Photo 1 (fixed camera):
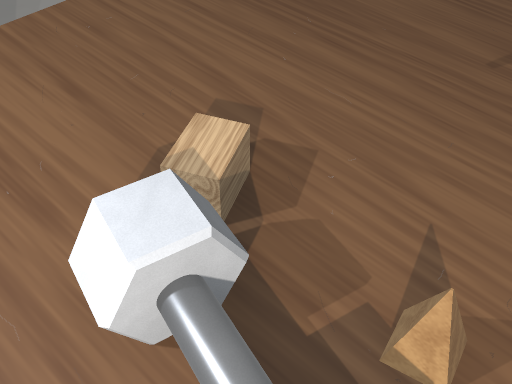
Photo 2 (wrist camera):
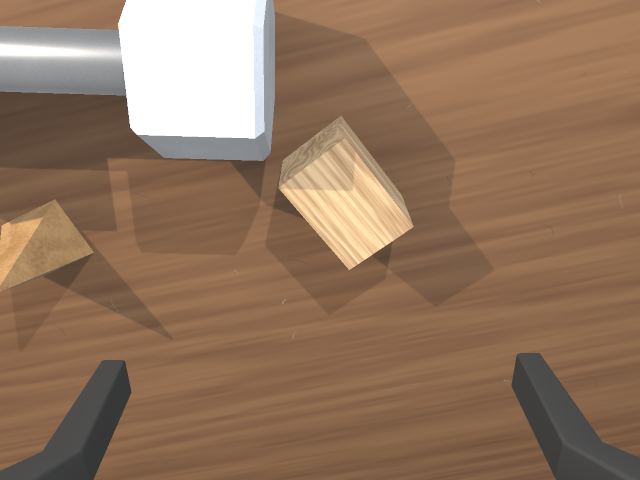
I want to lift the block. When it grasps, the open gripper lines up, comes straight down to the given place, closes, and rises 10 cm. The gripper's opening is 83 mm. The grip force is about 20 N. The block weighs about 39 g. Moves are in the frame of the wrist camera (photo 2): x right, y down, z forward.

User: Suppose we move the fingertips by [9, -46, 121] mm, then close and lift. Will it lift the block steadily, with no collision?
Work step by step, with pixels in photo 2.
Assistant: Open fingertips: [245, 200] and [437, 197]
Their height above the table: 32 mm
Way in: clear.
The fingers overlap it by 6 mm from their tips.
Width at the pads: 48 mm
Once gripped, the pads press on it about 20° from head-on.
Weight: about 39 g
Center of mass: [345, 191], 2 mm horizontally from the middle of where it's gripped
The pads can hold that.
Answer: Yes.
